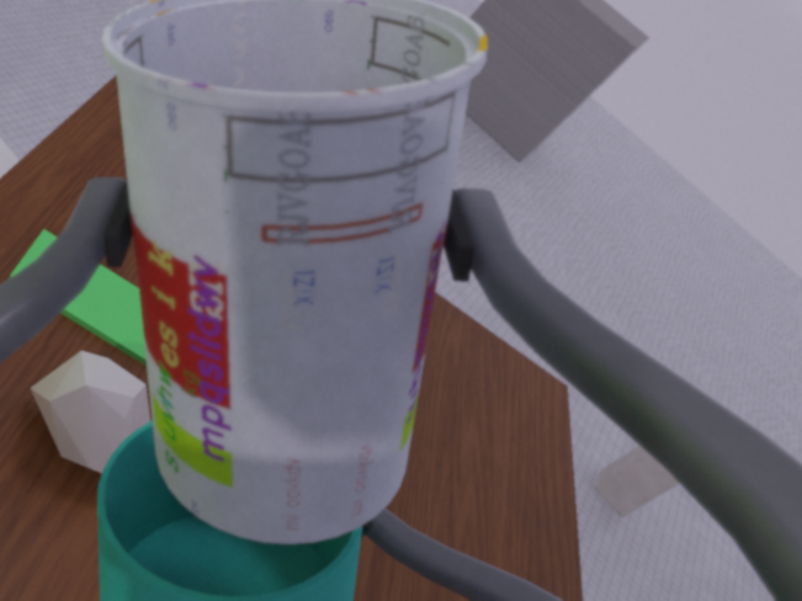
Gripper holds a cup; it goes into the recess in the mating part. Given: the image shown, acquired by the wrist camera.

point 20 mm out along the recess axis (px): (234,405)
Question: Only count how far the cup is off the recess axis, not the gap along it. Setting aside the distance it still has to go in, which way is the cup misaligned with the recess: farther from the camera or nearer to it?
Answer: Nearer
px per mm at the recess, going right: 5.1
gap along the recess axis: 18.3 mm
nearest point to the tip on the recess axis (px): (234,413)
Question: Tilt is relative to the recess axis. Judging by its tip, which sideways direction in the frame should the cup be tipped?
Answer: Left
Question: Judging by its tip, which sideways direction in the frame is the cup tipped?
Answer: Right
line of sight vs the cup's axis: 46°
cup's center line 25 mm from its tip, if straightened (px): (288,321)
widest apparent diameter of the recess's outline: 254 px
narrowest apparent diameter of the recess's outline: 187 px
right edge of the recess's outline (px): (357,499)
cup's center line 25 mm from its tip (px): (283,326)
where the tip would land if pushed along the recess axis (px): (274,516)
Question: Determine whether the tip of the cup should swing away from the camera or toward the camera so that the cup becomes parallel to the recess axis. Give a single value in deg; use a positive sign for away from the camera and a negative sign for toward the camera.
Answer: -4
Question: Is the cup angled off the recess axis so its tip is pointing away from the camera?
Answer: yes
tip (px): (280,439)
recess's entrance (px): (230,488)
